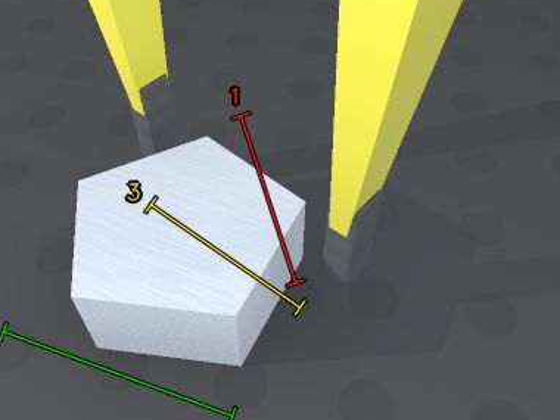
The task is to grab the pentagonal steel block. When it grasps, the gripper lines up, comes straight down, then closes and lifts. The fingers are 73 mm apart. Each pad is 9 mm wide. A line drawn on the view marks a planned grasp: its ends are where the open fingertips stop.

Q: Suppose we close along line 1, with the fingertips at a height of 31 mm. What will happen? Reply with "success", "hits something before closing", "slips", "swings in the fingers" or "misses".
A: misses
